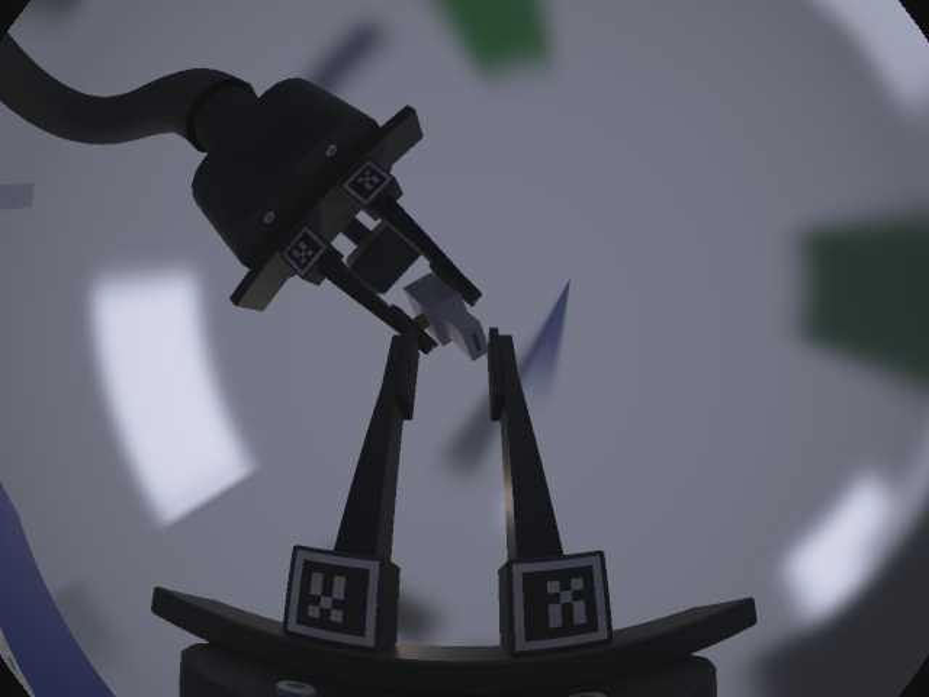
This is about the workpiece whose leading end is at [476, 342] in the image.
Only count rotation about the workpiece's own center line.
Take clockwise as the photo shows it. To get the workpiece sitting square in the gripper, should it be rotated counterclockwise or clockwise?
Counterclockwise
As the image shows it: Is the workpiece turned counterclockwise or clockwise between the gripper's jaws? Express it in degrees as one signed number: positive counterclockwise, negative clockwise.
-20.2
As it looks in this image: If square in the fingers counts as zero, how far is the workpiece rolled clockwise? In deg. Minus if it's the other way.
20.2
